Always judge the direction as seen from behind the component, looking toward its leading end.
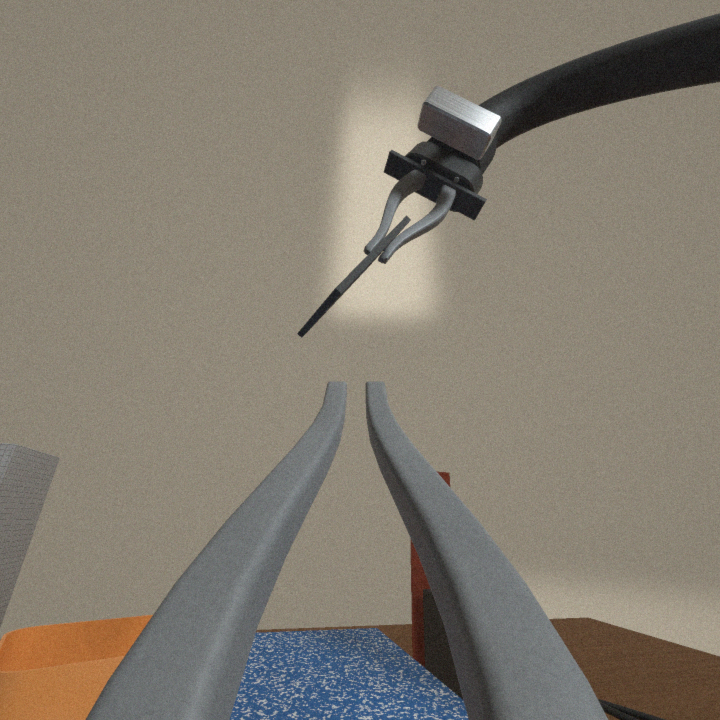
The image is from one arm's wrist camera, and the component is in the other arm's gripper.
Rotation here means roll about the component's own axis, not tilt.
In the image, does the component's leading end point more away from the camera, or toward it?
toward
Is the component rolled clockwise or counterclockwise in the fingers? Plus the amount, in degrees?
18° counterclockwise
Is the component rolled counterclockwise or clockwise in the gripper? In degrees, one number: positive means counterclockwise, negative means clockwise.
18
